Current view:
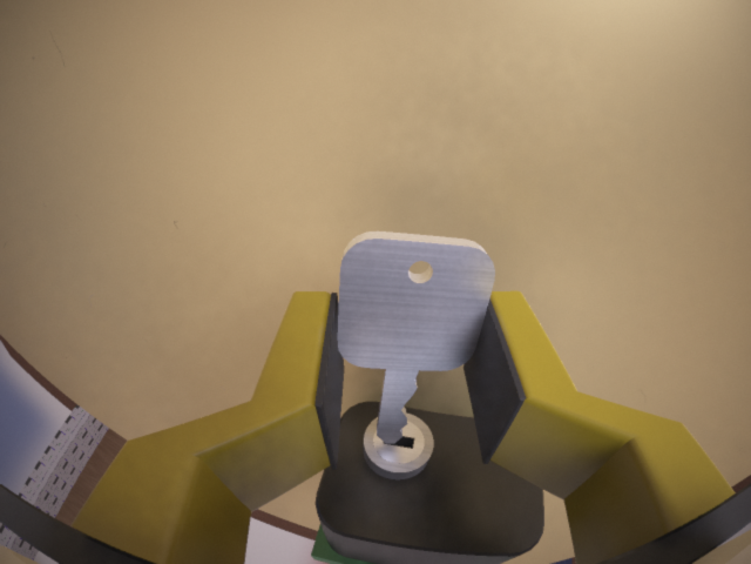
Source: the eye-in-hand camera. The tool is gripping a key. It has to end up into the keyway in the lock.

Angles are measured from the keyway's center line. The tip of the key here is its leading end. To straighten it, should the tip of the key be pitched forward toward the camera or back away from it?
The tip should be pitched back away from the camera.
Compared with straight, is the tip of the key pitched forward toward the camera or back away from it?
The tip is pitched forward toward the camera.
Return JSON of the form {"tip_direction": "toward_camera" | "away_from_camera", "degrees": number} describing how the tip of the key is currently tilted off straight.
{"tip_direction": "toward_camera", "degrees": 10}
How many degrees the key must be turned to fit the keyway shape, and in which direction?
11° clockwise
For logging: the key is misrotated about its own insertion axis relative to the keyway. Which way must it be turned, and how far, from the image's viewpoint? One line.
clockwise 11 degrees
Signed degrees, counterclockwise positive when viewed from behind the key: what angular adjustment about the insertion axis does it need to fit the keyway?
-11
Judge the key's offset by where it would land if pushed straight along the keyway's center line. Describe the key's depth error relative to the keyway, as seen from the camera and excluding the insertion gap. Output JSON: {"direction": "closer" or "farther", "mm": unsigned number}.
{"direction": "closer", "mm": 1.6}
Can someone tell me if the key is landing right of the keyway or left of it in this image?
It's landing left of it.
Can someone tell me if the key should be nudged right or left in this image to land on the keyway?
It should be nudged right.
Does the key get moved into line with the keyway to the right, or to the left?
right
